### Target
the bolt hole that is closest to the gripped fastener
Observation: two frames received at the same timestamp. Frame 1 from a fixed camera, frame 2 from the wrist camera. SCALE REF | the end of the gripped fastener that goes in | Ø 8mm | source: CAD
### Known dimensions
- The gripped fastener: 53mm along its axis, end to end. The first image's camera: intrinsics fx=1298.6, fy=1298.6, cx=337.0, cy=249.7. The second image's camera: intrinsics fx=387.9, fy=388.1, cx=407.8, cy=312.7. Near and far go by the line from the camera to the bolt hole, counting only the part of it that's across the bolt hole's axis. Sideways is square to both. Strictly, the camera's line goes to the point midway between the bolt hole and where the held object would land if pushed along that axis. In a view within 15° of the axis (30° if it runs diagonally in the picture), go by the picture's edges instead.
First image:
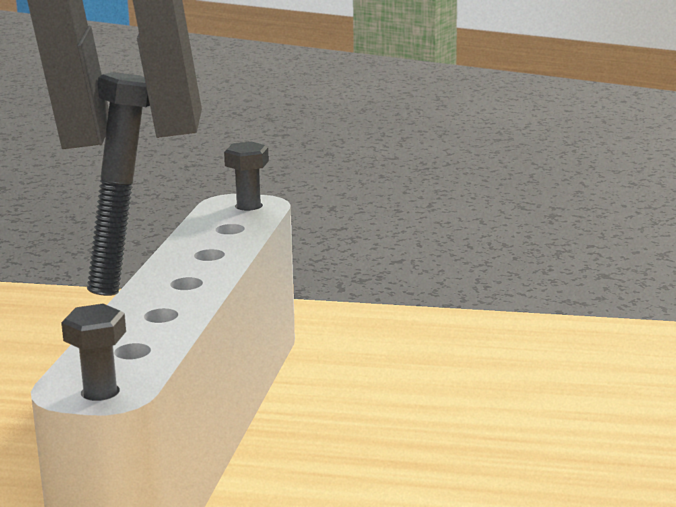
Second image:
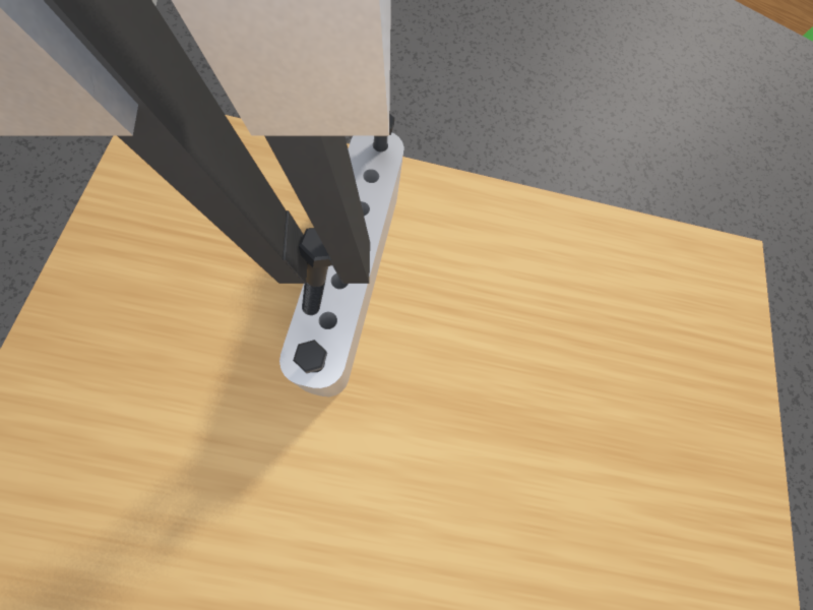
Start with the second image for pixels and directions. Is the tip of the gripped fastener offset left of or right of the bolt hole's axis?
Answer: Left

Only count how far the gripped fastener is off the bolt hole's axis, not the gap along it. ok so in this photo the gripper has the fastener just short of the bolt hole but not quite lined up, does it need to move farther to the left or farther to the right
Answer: farther to the right

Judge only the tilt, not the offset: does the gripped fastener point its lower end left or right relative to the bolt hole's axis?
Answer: Left

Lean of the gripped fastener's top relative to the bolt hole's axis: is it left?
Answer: No

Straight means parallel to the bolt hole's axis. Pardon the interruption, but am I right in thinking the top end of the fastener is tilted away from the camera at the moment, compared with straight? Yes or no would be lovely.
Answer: Yes

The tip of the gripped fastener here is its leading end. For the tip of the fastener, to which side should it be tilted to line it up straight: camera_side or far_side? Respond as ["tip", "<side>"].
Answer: ["tip", "far_side"]
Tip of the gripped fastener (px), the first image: (102, 290)
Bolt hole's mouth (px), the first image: (132, 351)
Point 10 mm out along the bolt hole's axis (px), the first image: (129, 314)
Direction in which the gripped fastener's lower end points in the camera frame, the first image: [-0.16, 0.95, 0.25]
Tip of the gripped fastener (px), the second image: (310, 307)
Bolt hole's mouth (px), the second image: (328, 320)
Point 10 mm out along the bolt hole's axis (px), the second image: (326, 314)
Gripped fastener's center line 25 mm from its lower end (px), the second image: (315, 281)
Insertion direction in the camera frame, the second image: [-0.11, 0.29, 0.95]
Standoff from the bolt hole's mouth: 16 mm
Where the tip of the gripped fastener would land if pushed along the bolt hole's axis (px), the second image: (315, 317)
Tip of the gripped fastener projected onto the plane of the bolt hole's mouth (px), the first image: (108, 349)
